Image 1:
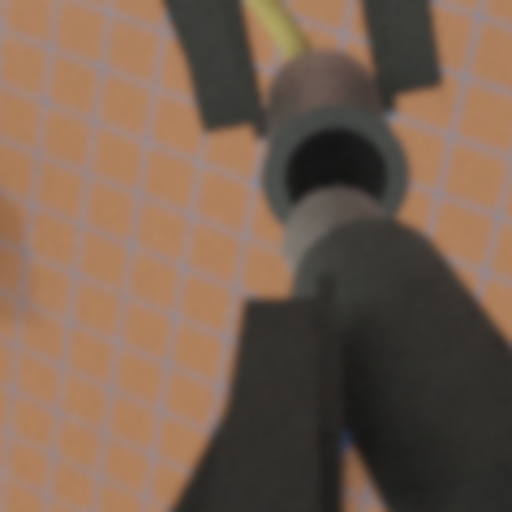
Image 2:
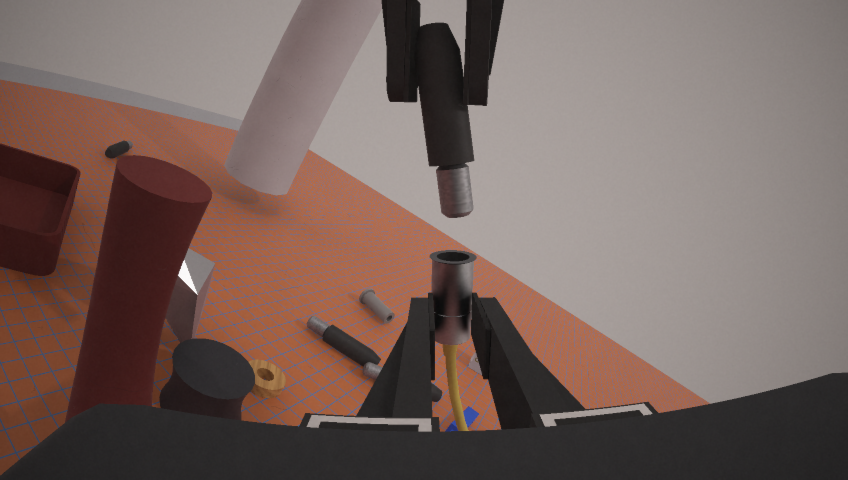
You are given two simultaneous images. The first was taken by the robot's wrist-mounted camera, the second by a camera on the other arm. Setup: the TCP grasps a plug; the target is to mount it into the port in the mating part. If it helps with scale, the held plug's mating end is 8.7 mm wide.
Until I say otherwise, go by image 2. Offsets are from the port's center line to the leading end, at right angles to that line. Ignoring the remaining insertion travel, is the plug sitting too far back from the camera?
Yes.

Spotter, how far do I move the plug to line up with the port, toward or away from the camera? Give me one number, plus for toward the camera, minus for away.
+1.3 mm

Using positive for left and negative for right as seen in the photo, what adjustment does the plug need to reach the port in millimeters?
+1.0 mm

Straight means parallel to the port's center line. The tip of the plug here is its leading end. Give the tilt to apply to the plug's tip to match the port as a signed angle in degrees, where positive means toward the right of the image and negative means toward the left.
-8.2°

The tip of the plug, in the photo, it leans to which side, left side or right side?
right
